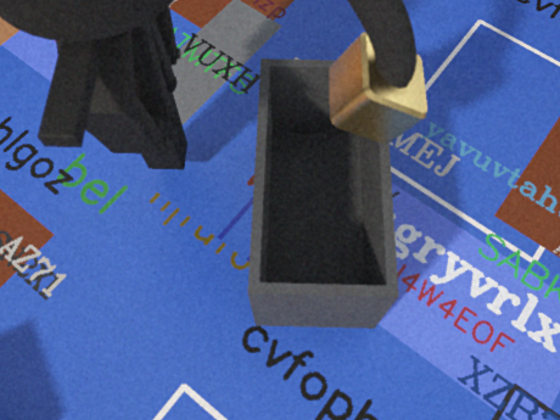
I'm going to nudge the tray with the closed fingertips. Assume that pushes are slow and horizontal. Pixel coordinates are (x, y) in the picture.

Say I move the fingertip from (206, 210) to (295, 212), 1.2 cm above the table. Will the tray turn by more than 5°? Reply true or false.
false

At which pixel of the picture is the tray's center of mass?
(318, 200)
